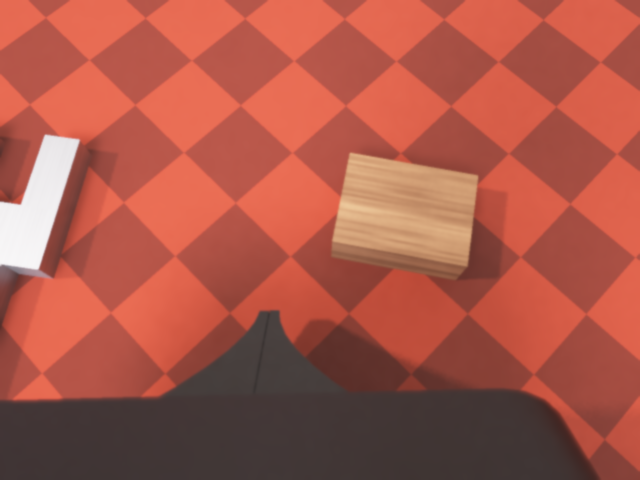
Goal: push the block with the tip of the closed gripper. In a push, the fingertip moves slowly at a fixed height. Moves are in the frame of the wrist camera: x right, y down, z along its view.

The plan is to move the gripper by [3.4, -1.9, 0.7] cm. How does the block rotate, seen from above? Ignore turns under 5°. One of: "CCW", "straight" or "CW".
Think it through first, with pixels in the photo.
The push goes from [271, 336] to [414, 252].
In the photo, it goes mostly right.
The center of mass is at [403, 217].
The push's line passes below the center of mass.
Pushing right, below the center of mass, turns it counterclockwise.
Answer: CCW
